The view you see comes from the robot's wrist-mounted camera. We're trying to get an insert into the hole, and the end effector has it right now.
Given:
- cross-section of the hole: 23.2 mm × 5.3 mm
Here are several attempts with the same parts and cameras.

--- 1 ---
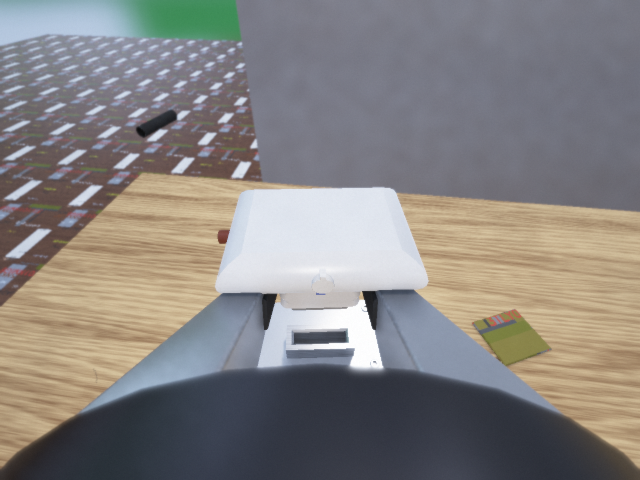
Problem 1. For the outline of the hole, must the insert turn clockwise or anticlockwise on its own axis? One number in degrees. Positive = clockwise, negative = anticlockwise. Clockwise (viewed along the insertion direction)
0
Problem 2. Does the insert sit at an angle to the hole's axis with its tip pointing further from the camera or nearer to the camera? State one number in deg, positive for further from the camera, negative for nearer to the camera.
0
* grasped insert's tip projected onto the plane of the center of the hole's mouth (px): [319, 337]
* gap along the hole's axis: 23.9 mm

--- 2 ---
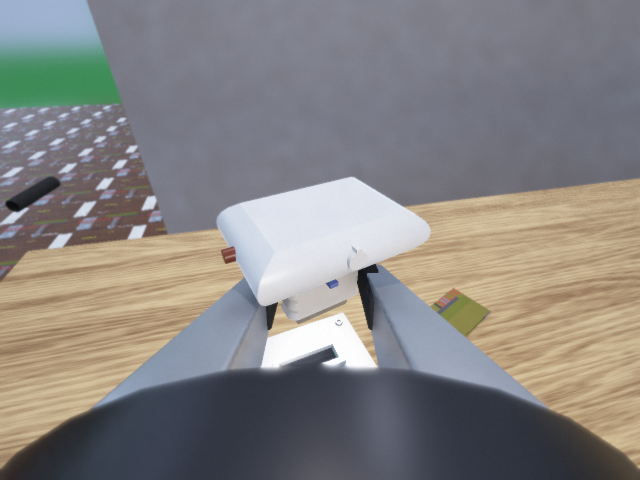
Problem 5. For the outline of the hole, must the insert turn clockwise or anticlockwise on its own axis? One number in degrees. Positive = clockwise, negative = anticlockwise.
+6
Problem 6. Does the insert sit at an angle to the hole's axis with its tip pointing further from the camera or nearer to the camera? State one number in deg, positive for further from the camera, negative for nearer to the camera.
-1
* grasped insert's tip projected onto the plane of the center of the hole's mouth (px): [319, 355]
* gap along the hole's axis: 28.5 mm

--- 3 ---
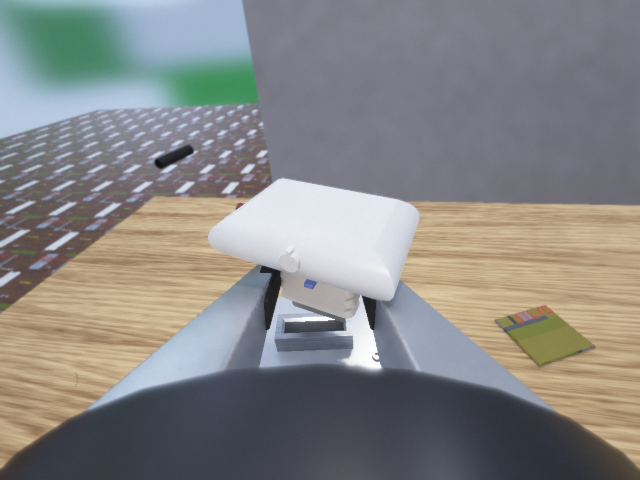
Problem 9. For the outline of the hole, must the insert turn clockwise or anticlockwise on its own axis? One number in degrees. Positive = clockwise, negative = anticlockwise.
-24
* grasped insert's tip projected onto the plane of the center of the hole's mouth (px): [320, 324]
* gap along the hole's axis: 7.5 mm

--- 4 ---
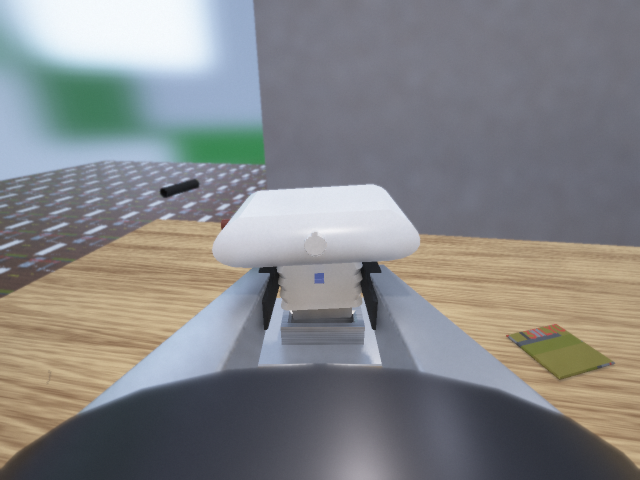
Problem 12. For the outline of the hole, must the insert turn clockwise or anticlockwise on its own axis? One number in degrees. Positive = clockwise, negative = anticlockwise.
0
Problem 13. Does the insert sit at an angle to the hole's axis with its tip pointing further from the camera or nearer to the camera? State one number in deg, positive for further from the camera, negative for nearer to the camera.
0
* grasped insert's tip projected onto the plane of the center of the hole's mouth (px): [322, 317]
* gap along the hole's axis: 0.7 mm
